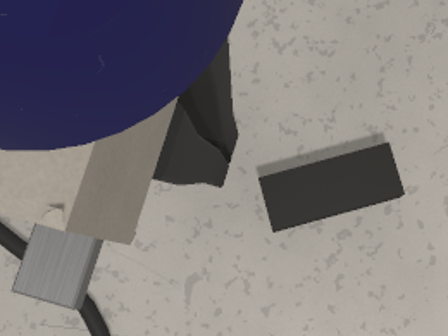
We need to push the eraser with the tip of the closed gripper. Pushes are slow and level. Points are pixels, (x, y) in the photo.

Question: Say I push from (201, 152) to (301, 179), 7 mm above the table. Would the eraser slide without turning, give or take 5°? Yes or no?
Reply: No
